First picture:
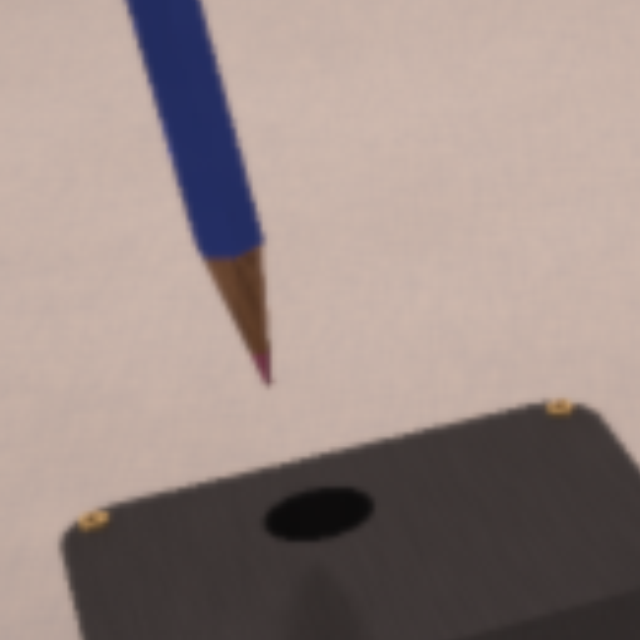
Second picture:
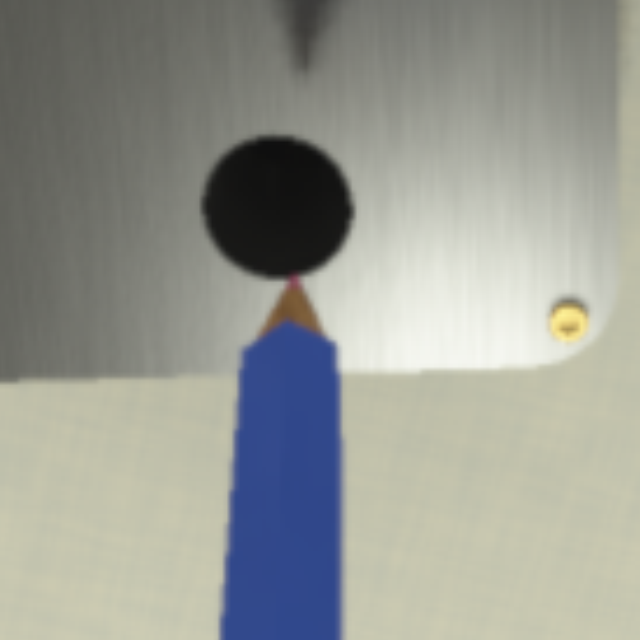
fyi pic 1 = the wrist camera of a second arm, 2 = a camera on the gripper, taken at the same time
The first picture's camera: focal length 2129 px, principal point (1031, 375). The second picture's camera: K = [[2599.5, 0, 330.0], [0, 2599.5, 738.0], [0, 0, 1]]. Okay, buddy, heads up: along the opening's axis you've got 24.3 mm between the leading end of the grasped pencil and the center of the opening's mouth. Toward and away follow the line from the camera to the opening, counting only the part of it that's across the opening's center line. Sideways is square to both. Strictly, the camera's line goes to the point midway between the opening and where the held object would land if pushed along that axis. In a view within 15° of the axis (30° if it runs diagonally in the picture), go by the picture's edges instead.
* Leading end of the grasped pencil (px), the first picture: (268, 384)
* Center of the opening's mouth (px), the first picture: (319, 513)
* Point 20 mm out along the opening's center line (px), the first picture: (296, 399)
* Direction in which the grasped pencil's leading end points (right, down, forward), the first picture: [0.06, 0.87, 0.50]
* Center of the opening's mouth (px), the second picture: (277, 208)
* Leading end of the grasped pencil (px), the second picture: (294, 280)
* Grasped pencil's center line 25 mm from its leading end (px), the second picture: (291, 379)
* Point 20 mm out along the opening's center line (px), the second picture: (263, 279)
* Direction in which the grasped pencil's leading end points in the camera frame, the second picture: [0.00, -0.51, 0.86]
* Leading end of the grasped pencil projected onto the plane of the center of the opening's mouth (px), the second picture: (310, 193)
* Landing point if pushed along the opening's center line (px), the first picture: (297, 524)

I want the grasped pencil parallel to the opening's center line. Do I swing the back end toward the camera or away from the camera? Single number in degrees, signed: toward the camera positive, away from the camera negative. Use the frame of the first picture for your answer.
-2

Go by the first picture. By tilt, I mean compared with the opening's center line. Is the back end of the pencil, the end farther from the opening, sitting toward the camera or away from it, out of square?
Toward the camera

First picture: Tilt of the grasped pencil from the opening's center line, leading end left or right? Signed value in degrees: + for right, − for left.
+3

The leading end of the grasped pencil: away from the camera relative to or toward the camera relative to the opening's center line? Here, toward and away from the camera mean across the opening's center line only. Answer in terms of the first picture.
Toward

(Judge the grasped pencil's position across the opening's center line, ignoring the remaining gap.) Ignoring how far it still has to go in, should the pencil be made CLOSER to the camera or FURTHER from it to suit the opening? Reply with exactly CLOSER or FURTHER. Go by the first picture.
FURTHER
